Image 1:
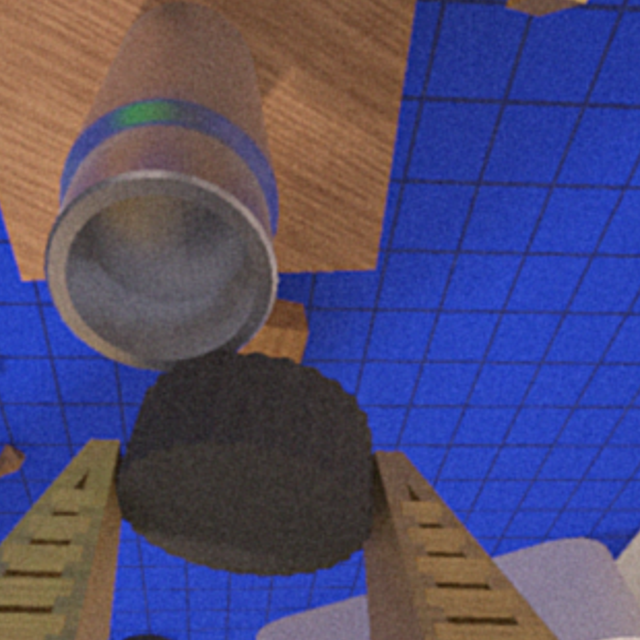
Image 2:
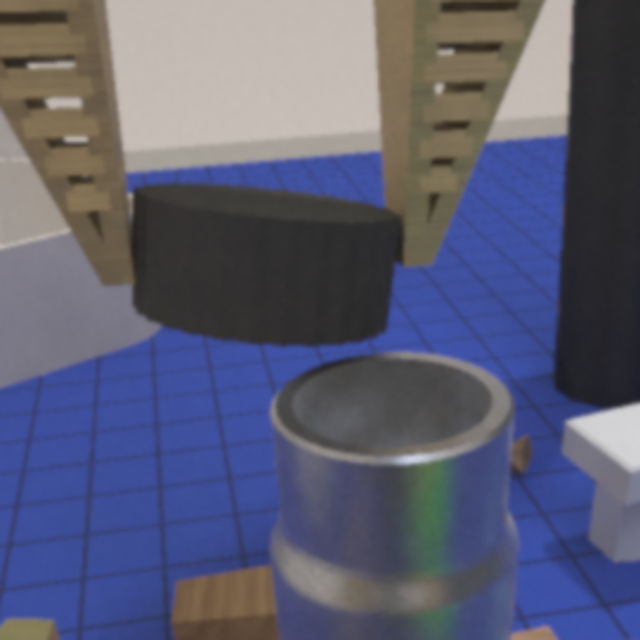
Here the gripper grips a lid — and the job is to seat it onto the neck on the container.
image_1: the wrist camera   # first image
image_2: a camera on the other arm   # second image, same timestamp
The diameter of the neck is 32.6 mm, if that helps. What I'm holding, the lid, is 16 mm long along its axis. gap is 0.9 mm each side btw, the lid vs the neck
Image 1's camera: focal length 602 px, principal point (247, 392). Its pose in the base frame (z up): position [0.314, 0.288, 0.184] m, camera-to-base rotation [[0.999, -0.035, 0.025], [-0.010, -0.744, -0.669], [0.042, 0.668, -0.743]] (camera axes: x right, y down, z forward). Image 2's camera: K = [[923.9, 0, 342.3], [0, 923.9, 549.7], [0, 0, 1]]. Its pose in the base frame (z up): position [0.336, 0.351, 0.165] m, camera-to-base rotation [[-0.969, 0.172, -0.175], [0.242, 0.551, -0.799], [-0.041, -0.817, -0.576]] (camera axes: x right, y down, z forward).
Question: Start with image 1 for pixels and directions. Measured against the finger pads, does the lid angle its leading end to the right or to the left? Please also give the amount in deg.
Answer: 8 degrees right
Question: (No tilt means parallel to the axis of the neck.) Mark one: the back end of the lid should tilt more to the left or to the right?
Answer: right
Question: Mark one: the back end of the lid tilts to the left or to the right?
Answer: left
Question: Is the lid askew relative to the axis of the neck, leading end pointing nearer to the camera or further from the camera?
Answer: Nearer
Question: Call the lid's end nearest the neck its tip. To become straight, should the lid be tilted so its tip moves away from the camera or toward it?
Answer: It should be tilted so its tip moves away from the camera.
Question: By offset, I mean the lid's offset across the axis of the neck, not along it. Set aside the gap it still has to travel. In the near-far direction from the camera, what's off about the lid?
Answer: It's too far from the camera.
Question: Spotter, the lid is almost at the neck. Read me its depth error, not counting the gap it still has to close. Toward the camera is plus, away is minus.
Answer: -25.5 mm
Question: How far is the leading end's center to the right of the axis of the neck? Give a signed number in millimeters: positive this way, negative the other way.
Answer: 14.0
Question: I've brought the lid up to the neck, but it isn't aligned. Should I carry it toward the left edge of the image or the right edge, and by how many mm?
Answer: The left edge, 14.0 mm
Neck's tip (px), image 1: (162, 286)
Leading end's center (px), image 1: (254, 433)
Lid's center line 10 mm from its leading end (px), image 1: (246, 484)
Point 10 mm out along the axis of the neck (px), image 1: (157, 328)
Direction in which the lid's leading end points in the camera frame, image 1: [0.13, -0.75, 0.65]
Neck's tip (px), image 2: (391, 399)
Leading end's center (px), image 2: (262, 313)
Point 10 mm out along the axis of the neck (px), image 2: (391, 327)
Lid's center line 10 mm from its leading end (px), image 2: (266, 245)
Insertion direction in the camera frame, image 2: [0.04, 0.82, 0.58]
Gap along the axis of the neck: 4.1 mm
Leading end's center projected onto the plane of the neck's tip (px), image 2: (264, 339)
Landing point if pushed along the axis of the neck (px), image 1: (252, 416)
